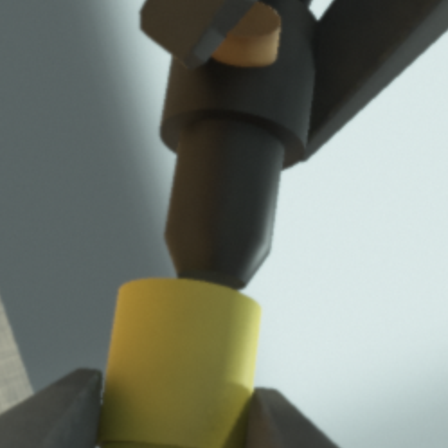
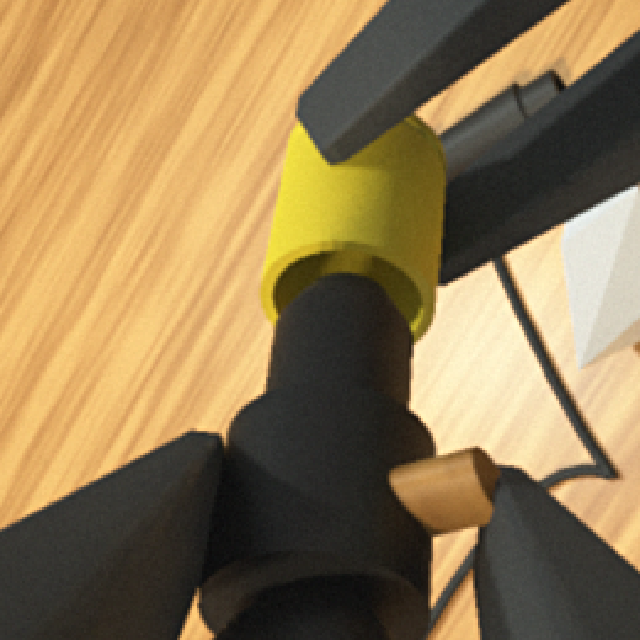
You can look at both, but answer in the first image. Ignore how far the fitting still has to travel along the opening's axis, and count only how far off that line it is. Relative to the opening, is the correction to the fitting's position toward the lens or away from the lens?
Away from the lens

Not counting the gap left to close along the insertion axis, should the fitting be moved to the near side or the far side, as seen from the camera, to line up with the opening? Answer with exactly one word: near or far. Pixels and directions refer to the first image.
far

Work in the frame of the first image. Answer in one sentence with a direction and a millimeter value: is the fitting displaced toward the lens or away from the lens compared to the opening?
It is displaced 2 mm toward the lens.

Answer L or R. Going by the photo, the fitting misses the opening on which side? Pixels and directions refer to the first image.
R

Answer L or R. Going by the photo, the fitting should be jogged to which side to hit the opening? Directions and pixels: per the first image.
L

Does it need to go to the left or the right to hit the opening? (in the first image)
left

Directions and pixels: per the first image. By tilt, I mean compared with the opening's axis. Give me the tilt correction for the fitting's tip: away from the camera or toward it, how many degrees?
Toward the camera, 2°

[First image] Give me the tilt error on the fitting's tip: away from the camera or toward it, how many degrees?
Away from the camera, 2°
